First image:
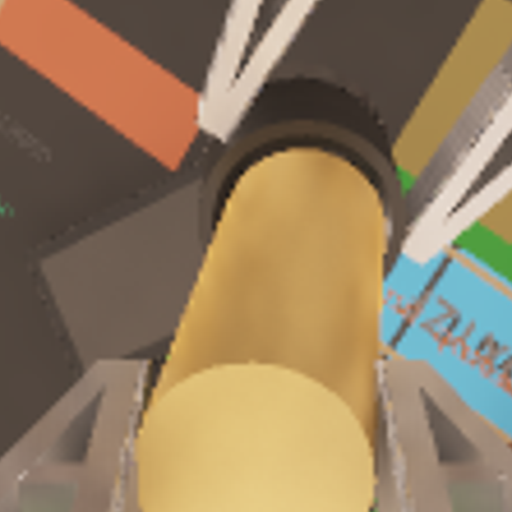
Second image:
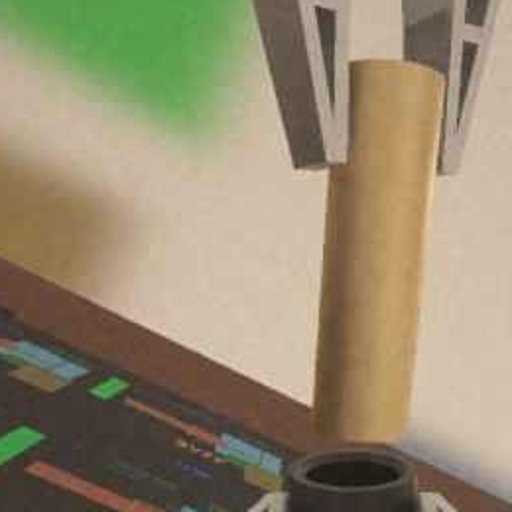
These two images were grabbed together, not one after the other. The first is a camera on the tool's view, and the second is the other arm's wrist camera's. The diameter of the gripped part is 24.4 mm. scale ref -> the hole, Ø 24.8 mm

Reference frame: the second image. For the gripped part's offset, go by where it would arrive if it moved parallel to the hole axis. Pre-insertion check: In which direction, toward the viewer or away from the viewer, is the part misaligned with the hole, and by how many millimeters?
Toward the viewer, 2 mm

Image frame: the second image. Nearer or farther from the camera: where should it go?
farther

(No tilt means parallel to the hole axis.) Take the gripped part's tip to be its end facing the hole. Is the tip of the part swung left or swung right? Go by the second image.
It's swung left.

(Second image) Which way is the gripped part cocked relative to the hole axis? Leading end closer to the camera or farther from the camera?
closer

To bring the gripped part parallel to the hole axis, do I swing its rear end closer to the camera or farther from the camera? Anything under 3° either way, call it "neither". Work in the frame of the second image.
neither
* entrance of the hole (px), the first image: [302, 222]
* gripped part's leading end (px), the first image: [304, 227]
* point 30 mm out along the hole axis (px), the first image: [308, 291]
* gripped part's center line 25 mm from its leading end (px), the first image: [292, 284]
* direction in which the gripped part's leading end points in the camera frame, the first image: [0.07, -0.33, 0.94]
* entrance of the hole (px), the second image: [352, 468]
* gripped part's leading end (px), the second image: [359, 429]
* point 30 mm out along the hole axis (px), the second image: [352, 353]
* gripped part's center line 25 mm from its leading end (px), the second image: [368, 329]
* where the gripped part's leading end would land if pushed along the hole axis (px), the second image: [359, 471]
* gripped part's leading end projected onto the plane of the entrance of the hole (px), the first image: [302, 204]
